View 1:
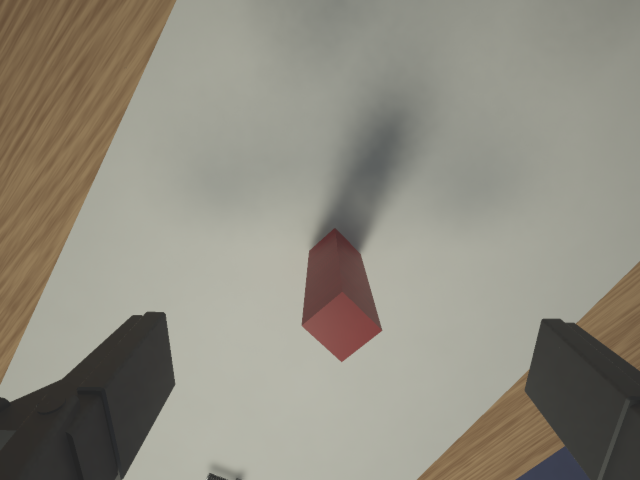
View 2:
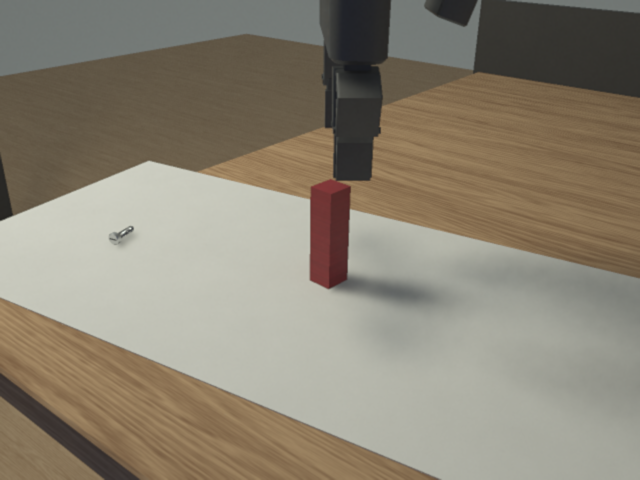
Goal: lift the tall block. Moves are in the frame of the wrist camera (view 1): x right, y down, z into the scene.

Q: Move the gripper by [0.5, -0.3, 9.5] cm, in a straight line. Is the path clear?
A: Yes.

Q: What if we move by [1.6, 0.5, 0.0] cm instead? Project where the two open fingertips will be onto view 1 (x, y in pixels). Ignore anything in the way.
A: [225, 365] and [585, 371]

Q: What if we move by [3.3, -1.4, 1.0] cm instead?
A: [282, 298] and [612, 303]

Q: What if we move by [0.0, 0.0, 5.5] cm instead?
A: [221, 313] and [460, 317]

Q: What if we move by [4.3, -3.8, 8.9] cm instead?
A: [316, 231] and [514, 234]

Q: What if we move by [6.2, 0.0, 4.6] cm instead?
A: [359, 317] and [613, 321]
